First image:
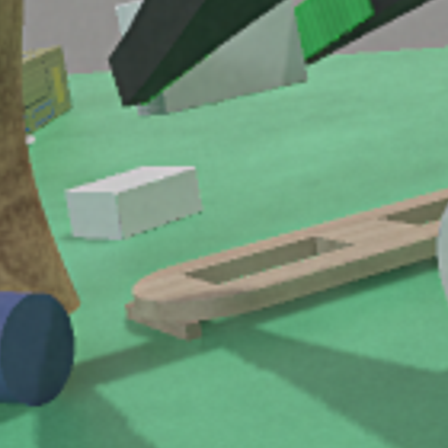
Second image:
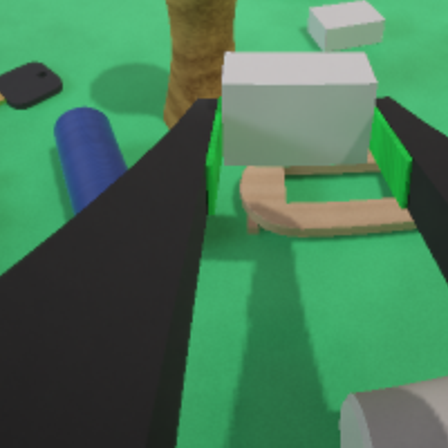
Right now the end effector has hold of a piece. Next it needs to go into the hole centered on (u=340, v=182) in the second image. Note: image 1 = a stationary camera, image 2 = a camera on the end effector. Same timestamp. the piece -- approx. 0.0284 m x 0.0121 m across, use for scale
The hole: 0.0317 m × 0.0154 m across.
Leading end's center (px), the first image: [223, 99]
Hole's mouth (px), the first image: [268, 259]
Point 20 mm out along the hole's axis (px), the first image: [251, 160]
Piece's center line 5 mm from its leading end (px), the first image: [217, 71]
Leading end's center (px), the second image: [293, 148]
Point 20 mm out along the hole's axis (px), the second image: [347, 131]
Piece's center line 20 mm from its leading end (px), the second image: [298, 67]
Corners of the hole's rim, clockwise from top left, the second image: [283, 165], [388, 161], [399, 197], [286, 203]
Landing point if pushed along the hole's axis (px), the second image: [287, 248]
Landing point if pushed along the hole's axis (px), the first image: [257, 298]
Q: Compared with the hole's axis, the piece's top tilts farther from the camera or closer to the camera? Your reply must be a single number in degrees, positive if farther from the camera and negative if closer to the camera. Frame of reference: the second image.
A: +4
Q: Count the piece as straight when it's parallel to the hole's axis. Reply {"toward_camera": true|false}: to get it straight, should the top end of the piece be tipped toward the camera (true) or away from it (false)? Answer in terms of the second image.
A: {"toward_camera": true}
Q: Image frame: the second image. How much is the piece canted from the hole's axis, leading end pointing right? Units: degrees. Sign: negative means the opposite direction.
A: +1
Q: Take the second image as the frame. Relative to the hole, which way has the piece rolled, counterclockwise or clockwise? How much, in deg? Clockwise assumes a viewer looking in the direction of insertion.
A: 0°
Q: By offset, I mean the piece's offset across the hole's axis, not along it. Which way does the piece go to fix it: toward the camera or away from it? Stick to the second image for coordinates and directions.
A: Away from the camera, 26.3 mm.
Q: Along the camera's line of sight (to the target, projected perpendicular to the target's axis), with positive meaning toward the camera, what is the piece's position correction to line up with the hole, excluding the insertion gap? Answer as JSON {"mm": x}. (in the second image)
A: {"mm": -26.3}
